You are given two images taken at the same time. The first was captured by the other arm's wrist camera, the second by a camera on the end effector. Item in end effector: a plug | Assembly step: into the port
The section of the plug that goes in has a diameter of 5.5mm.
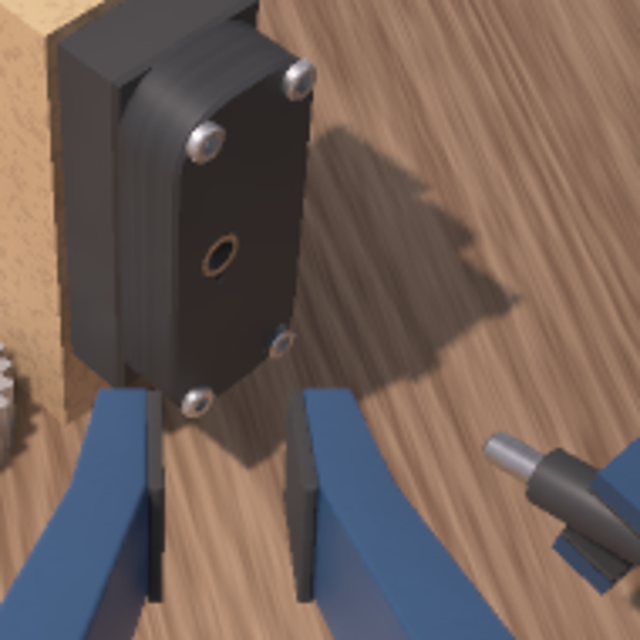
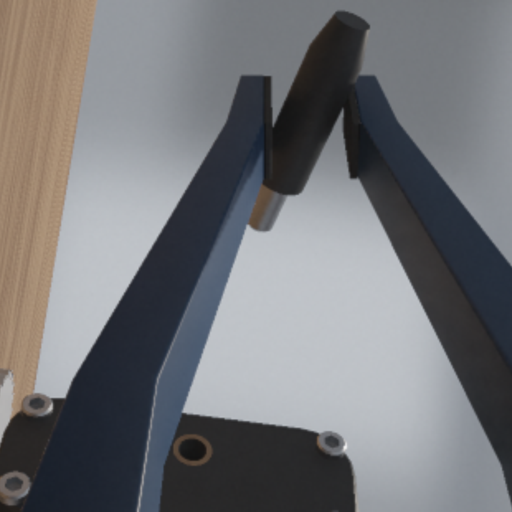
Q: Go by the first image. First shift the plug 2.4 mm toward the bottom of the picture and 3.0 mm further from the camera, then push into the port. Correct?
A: No. Swing the plug's back end 6° toward the bottom of the picture and 9° further from the camera, pivoting on its tip. Then make that move, and slide it straight in.
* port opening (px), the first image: [220, 255]
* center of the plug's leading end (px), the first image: [491, 444]
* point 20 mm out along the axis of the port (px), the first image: [303, 319]
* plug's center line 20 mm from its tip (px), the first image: [593, 503]
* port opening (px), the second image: [192, 449]
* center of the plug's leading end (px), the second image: [257, 225]
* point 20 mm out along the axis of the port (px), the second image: [205, 381]
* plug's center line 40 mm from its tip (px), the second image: [342, 41]
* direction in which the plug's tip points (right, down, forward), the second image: [-0.36, 0.81, 0.46]
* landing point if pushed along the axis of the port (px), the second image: [210, 453]
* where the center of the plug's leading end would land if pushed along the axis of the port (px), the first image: [222, 238]

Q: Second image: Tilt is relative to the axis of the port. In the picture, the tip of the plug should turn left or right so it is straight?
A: right

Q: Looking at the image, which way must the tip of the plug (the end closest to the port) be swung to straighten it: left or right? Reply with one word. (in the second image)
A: right
